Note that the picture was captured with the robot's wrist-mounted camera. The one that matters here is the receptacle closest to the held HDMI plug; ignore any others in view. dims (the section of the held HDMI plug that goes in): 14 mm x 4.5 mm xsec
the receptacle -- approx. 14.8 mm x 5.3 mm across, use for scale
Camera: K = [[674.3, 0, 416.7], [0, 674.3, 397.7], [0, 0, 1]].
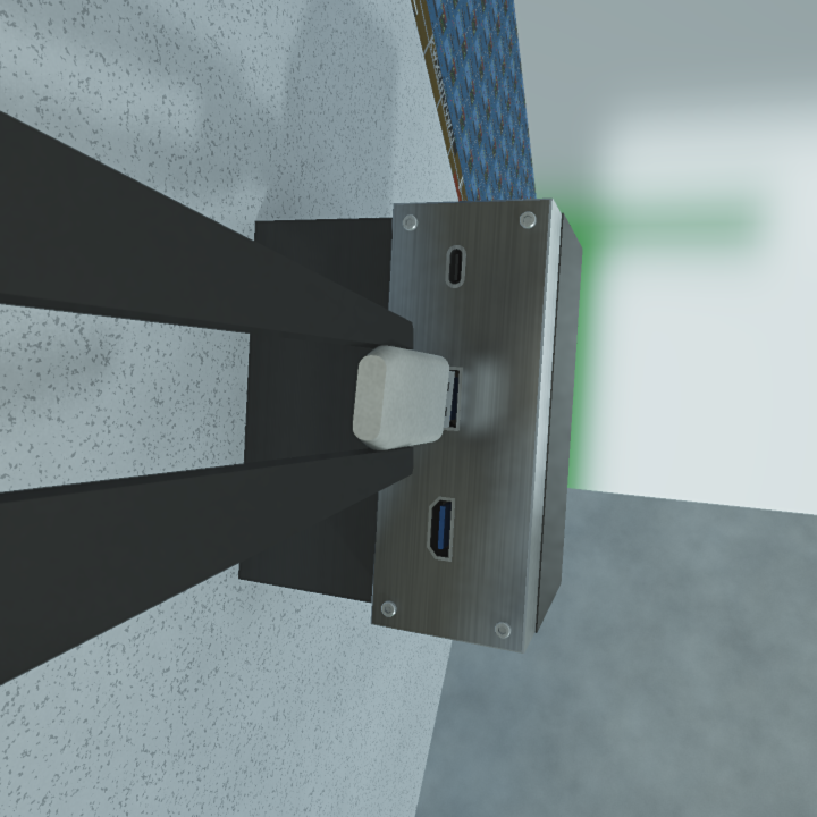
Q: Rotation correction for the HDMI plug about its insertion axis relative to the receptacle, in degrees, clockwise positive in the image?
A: -2.5
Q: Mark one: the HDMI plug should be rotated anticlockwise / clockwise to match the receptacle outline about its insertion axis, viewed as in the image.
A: anticlockwise
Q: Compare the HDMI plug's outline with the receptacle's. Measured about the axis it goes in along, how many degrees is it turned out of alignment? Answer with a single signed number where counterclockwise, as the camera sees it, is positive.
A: -2.5 degrees
